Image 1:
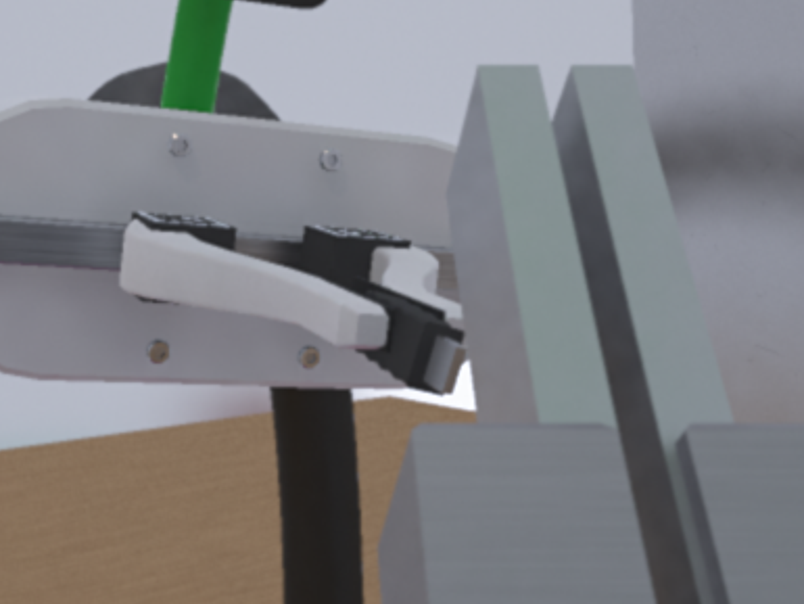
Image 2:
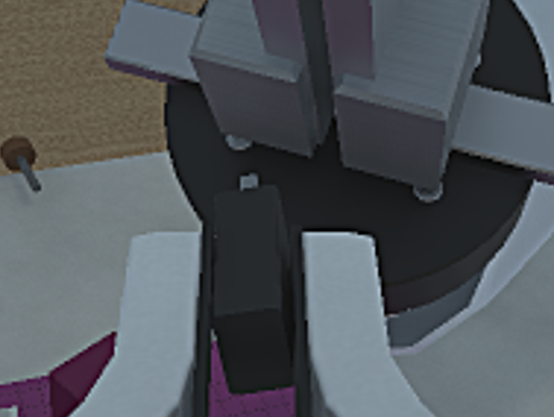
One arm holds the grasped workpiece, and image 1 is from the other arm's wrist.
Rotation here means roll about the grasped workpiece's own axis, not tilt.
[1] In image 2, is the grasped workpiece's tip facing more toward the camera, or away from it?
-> away
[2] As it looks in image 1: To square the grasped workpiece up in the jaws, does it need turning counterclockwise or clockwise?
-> counterclockwise
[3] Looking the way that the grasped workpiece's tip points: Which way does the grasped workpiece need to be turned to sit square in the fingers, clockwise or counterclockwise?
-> clockwise
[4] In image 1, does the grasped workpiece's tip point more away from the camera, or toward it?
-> toward
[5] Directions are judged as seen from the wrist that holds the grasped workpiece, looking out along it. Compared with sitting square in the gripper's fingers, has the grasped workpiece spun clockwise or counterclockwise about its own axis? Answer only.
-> counterclockwise
